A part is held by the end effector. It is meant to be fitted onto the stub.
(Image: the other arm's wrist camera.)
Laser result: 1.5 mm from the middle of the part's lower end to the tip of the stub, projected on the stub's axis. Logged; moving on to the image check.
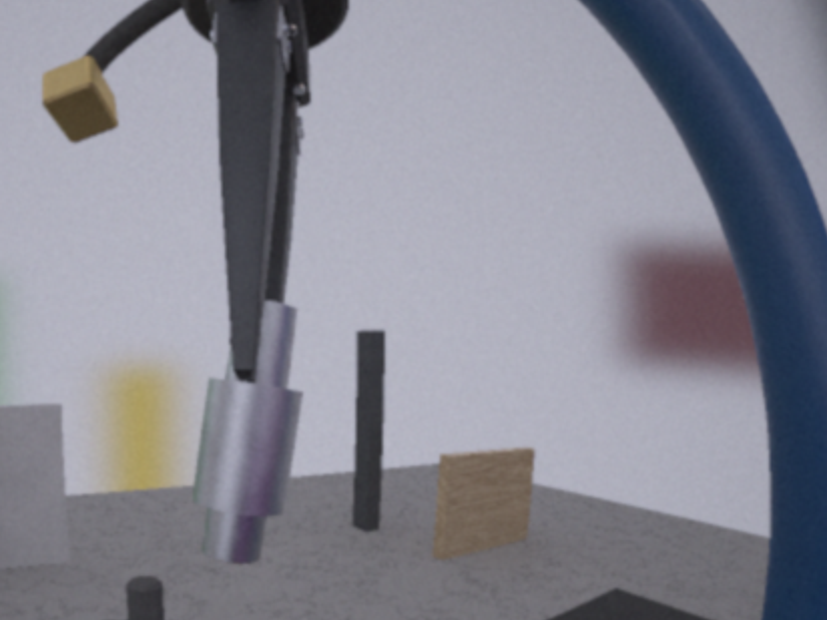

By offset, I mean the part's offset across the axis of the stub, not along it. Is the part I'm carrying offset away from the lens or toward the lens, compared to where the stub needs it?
It's offset away from the lens.

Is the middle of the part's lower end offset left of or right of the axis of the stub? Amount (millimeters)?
right, 25.5 mm

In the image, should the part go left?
Yes

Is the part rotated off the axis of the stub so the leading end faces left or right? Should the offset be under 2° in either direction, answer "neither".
left

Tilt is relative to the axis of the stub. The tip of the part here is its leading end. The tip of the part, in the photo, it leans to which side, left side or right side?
left
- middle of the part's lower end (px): [230, 554]
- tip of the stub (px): [143, 580]
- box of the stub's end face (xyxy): [129, 575, 158, 586]
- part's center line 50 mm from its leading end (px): [255, 391]
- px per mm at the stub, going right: 3.6
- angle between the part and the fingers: 14°
